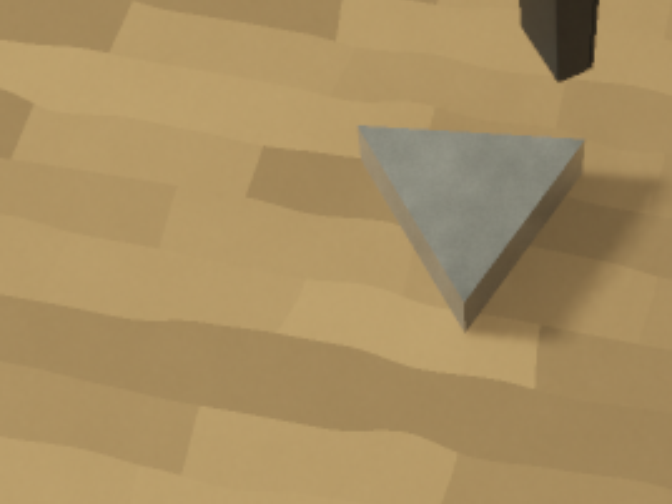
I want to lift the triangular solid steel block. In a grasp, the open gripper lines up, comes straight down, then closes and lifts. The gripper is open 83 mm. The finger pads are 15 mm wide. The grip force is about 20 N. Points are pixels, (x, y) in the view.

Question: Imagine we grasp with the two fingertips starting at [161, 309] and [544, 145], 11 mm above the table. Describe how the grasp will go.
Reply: A finger hits the triangular solid steel block on the way in.
